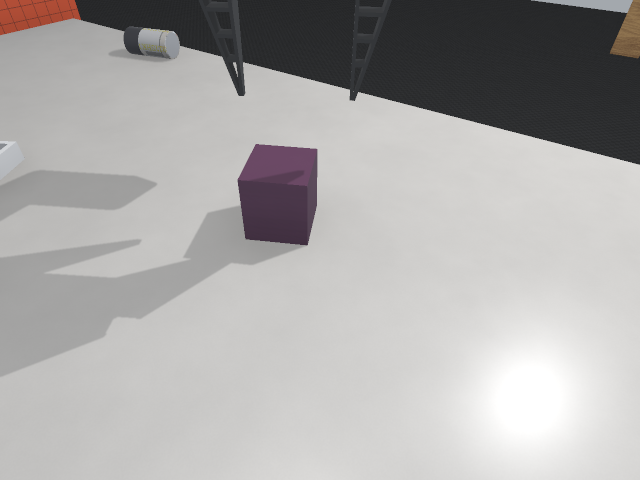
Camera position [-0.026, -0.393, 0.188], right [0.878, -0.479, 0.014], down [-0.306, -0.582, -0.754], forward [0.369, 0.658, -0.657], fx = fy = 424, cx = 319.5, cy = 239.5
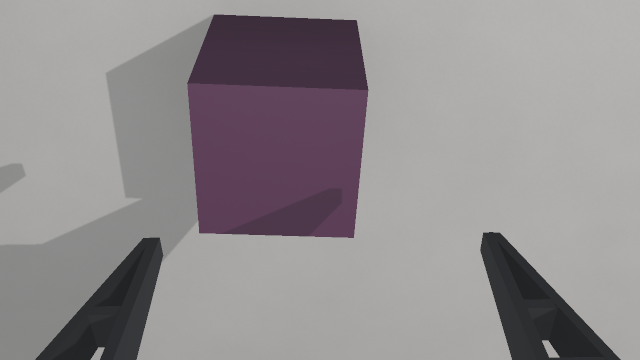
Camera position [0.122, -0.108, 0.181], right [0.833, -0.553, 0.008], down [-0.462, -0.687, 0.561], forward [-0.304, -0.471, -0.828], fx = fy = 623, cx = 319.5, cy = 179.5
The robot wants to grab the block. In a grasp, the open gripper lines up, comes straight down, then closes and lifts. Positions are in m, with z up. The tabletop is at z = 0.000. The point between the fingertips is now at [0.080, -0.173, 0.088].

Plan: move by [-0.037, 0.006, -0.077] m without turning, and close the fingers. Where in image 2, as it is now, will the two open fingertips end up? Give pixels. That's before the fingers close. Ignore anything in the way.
[106, 123] and [307, 120]

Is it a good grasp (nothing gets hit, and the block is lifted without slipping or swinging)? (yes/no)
no

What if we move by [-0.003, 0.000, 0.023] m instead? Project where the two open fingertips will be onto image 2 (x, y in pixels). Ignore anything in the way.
[120, 342] and [496, 336]

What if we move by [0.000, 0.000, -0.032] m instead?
[189, 157] and [451, 153]
